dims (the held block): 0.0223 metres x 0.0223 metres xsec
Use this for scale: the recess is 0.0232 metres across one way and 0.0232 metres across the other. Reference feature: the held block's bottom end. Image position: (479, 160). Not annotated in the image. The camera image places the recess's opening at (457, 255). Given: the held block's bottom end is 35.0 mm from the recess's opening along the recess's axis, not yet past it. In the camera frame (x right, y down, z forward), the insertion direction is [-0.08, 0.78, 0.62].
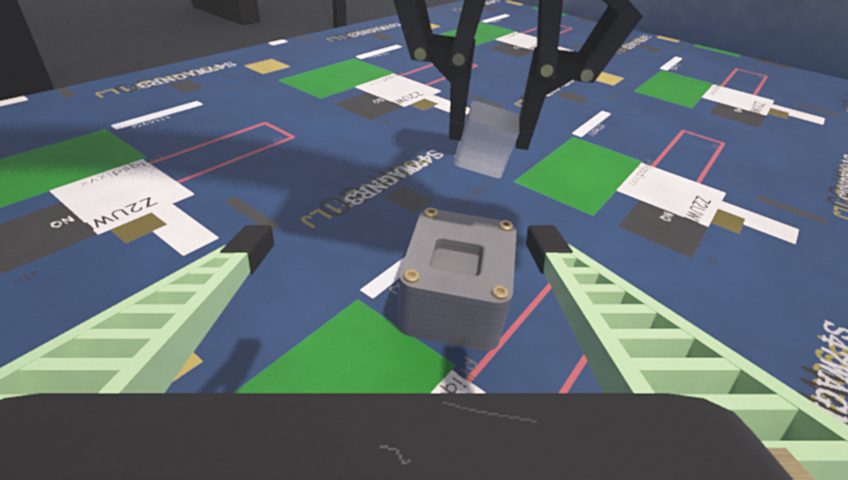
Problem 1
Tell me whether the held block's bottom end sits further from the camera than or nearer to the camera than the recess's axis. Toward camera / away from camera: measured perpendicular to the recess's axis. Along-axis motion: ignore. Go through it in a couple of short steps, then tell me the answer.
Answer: Lower end at (479, 160), recess at (457, 255)
Gap along the axis ≈ 35.0 mm
Pushed straight in, it lands at (468, 221)
Its miss has a component of 35.3 px further from the camera
Scale that way ≈ 1.24 px/mm
Offset = 35.3 / 1.24 = 28.5 mm
So: Further
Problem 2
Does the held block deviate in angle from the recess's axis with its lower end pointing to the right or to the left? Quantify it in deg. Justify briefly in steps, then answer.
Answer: Lower end at (479, 160)
20 mm back along its center line: (493, 121)
If it were straight, that would be at (485, 119)
The difference has a component of 7.6 px to the right
At about 2.3 px/mm, that's 7.6 / 2.3 = 3.3 mm
Its top leans asin(3.3 / 20) = 9° that way, so its lower end points to the left
So: Left, 9 degrees
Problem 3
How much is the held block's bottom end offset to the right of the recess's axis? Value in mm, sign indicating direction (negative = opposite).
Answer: 2.8
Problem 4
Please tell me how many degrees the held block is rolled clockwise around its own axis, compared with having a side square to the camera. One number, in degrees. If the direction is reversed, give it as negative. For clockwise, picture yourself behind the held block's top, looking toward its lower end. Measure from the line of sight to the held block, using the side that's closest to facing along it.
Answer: -6
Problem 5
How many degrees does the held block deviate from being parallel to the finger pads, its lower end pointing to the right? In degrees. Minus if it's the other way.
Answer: -10
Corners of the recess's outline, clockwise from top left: (437, 235), (484, 244), (480, 276), (428, 266)
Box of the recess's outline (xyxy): [428, 235, 484, 276]
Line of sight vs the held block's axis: 63 degrees
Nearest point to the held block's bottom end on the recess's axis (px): (467, 191)
